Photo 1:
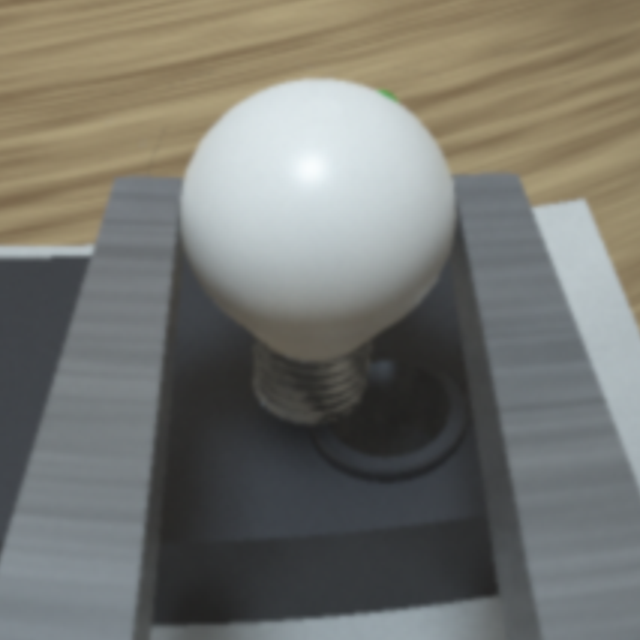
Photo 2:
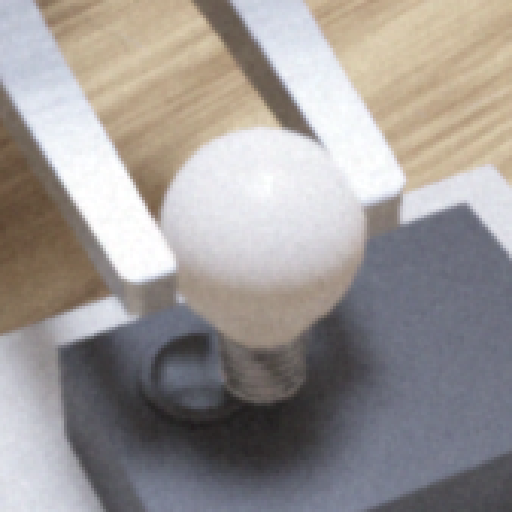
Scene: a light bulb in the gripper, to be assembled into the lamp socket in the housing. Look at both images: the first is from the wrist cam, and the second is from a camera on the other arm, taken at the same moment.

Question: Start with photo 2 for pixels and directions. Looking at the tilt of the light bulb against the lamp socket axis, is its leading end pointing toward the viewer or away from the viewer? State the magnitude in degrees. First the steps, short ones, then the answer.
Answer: Leading end at (263, 369)
30 mm back along its center line: (261, 239)
If it were straight, that would be at (272, 236)
The difference has a component of 2.8 px toward the viewer
At about 5.13 px/mm, that's 2.8 / 5.13 = 0.5 mm
Its rear end leans asin(0.5 / 30) = 1° that way, so its leading end points away from the viewer
=> away, 1°
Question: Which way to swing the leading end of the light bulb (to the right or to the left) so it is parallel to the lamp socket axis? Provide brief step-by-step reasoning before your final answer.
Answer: Leading end at (263, 369)
30 mm back along its center line: (261, 239)
If it were straight, that would be at (272, 236)
The difference has a component of 11.2 px to the left
At about 7.08 px/mm, that's 11.2 / 7.08 = 1.6 mm
Its rear end leans asin(1.6 / 30) = 3° that way, so its leading end points to the right
=> left
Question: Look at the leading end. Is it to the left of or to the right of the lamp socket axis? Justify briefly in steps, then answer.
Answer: Leading end at (263, 369), lamp socket at (199, 369)
Gap along the axis ≈ 0.5 mm
Pushed straight in, it lands at (262, 371)
Its miss has a component of 64.0 px to the right
Scale that way ≈ 6.38 px/mm
Offset = 64.0 / 6.38 = 10.0 mm
=> right
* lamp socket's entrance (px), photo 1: (387, 408)
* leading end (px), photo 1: (310, 383)
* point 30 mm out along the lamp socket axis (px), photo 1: (391, 245)
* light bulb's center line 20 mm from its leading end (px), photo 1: (315, 281)
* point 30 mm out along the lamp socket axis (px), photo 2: (201, 236)
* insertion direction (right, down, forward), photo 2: [0.01, 0.61, 0.79]
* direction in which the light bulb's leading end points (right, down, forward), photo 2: [0.06, 0.60, 0.80]
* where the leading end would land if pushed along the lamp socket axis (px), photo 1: (310, 386)
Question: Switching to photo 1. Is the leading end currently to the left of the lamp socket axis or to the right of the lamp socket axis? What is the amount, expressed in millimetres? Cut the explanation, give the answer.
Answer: left, 9.2 mm
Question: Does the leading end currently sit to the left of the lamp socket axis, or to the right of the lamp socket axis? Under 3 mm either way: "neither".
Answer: left
